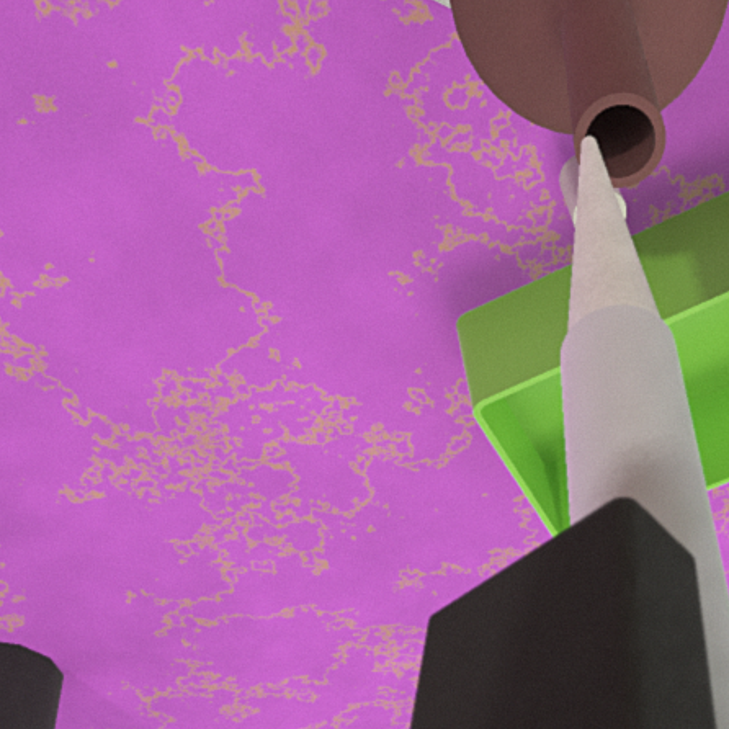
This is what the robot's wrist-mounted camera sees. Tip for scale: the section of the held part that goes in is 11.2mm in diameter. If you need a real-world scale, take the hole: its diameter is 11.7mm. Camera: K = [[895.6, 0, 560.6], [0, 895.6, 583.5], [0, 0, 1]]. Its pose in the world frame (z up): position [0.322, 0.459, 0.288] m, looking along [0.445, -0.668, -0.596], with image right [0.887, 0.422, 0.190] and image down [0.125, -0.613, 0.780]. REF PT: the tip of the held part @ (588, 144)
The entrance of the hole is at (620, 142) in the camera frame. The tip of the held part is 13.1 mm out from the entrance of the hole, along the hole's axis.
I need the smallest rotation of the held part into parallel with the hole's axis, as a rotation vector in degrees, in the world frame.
[0, 0, 0]

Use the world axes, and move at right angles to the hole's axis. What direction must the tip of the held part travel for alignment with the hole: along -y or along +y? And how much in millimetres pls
-y, 2.1 mm
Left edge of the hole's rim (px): (585, 150)
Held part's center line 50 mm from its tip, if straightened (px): (614, 332)
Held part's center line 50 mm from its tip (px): (614, 332)

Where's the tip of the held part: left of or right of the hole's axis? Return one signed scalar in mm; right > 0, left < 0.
-4.8

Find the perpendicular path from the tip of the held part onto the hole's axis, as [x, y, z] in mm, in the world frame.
[7.5, -2.1, 1.3]

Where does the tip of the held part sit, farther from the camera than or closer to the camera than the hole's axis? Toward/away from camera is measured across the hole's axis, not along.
Closer

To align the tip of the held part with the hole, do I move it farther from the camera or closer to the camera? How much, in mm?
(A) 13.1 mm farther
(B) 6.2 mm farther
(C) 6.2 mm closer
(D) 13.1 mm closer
B
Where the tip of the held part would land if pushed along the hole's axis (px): (584, 109)
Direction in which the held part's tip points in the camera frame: [-0.04, -0.75, 0.66]
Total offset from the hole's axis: 7.9 mm
